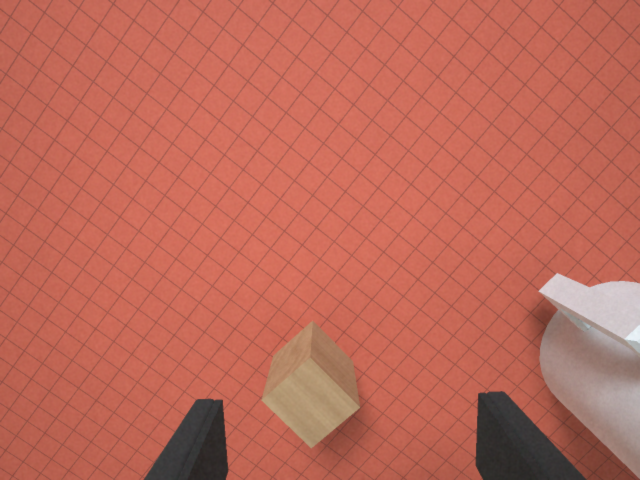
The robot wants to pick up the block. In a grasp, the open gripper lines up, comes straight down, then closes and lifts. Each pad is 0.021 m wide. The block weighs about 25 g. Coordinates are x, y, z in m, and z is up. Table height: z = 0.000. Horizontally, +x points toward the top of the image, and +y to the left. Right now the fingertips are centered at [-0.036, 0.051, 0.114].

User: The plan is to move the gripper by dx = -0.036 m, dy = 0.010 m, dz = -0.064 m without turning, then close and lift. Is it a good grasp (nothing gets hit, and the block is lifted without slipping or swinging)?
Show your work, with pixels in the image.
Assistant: Open fingertips: [240, 413] and [389, 410]
Their height above the table: 0.050 m
Way in: clear.
Between the pads: nothing. They close 0.006 m short of it.
Answer: No.
